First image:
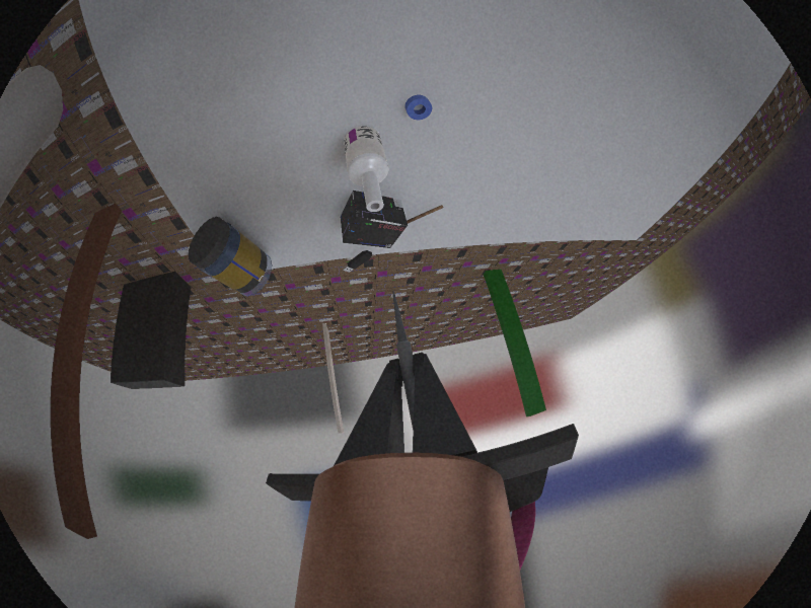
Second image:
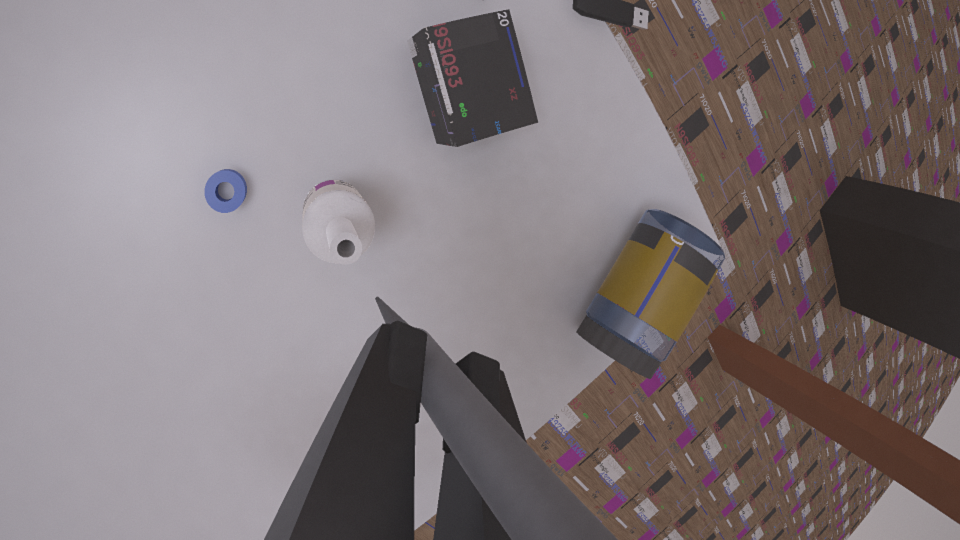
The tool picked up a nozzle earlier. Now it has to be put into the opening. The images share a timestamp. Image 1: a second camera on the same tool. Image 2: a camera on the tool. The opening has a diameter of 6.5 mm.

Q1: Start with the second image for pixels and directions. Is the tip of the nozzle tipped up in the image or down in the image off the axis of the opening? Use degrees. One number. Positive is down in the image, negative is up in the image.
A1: 2
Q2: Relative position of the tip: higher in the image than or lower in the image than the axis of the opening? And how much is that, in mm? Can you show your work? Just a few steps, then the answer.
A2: Tip at (377, 298), opening at (345, 248)
Gap along the axis ≈ 63.4 mm
Pushed straight in, it lands at (351, 239)
Its miss has a component of 9.0 px up in the image
Scale that way ≈ 2.78 px/mm
Offset = 9.0 / 2.78 = 3.2 mm
Answer: higher, 3.2 mm
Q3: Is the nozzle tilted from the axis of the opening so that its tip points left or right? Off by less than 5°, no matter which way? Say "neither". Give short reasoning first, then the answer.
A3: Tip at (377, 298)
50 mm back along its center line: (448, 397)
If it were straight, that would be at (429, 412)
The difference has a component of 20.7 px right
At about 6.83 px/mm, that's 20.7 / 6.83 = 3.0 mm
Its tail end leans asin(3.0 / 50) = 3° that way, so its tip points left
Answer: neither
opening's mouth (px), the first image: (375, 206)
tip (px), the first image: (393, 291)
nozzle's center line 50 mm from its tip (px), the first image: (410, 378)
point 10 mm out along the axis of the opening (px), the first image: (377, 217)
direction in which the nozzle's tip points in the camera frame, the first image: [-0.19, -0.93, 0.31]
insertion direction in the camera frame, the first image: [-0.20, -0.90, 0.38]
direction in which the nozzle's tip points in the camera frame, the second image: [-0.39, -0.24, 0.89]
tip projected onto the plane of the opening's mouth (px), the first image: (376, 209)
